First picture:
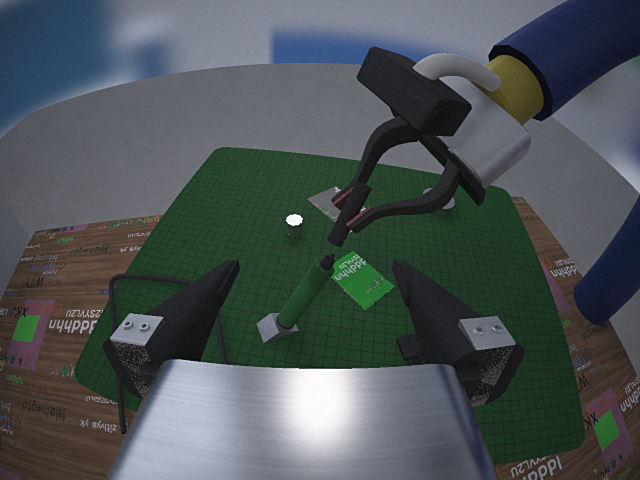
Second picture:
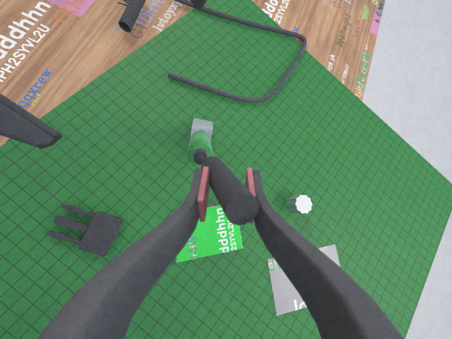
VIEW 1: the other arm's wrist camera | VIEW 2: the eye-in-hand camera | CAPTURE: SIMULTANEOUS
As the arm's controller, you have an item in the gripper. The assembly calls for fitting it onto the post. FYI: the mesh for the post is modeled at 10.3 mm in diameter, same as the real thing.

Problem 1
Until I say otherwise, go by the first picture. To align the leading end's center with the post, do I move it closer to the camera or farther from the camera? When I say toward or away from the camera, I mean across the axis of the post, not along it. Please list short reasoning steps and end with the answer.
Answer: The first picture: leading end at (334, 242), post at (333, 254)
The second picture: leading end at (211, 166), post at (200, 160)
Let g be the gap along the axis, d the offset away from the first picture's camera, and s the offset to the right in the first picture
s ≈ -4.8 mm
In the first picture it looks 8.5 mm out along the axis: 0.88 g + 0.48 d + 0.01 s = 8.5
In the second picture it looks 3.6 mm out along the axis: 0.25 g + 0.82 d + 0.51 s = 3.6
Solving: g = 6.8 mm, d = 5.3 mm
=> Closer
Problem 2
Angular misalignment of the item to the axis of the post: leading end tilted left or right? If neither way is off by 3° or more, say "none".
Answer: Right
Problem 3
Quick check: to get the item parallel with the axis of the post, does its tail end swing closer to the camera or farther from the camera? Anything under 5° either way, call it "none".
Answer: Closer
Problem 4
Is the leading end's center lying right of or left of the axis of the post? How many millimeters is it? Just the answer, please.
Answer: 4.8 mm left
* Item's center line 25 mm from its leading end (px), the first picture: (348, 215)
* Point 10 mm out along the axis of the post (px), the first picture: (339, 245)
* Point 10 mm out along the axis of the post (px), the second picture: (200, 164)
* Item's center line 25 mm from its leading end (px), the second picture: (223, 182)
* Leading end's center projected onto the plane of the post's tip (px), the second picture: (211, 163)
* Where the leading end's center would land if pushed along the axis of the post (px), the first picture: (330, 248)
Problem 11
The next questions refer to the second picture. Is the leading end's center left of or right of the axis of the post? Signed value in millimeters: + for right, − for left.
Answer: 6.6
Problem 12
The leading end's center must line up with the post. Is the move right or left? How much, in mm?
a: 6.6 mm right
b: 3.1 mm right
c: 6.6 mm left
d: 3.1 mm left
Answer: c
